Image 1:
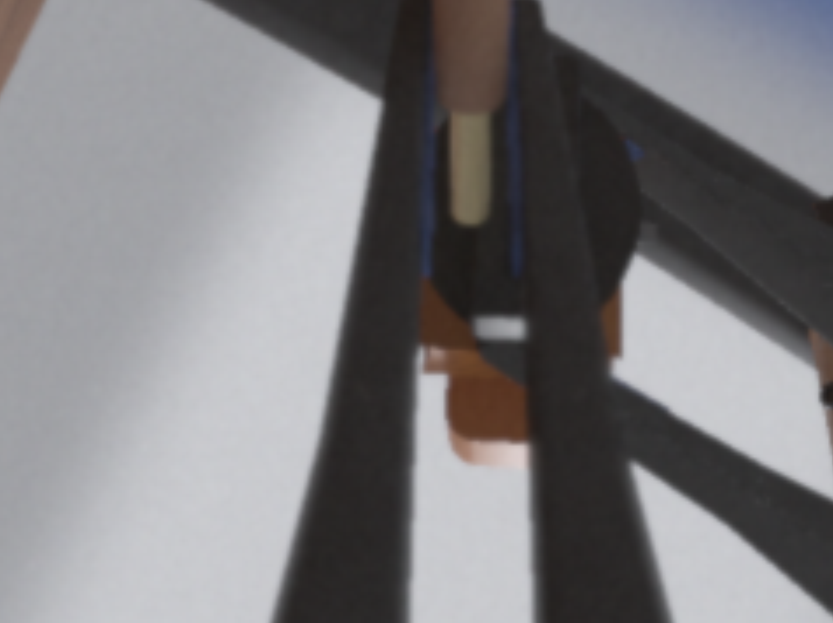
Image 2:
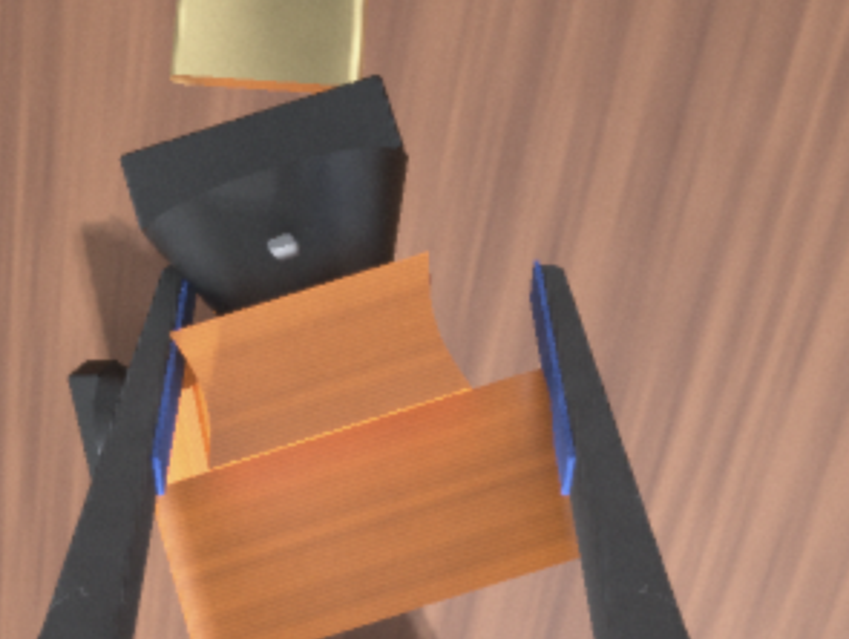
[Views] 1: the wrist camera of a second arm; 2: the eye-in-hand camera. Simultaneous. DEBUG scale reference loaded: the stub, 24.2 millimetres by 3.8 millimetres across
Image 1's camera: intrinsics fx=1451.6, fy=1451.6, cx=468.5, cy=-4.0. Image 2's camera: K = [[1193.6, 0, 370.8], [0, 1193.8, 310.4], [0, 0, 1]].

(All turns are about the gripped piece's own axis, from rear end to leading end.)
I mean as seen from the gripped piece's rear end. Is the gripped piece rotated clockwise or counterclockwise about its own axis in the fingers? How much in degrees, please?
3.7° counterclockwise
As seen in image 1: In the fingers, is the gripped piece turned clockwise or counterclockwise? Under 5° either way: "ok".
ok
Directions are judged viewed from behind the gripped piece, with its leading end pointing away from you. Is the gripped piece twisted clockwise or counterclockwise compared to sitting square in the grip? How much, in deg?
3.7° counterclockwise
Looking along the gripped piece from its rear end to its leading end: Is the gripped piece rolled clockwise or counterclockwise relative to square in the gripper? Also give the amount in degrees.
3.7° counterclockwise
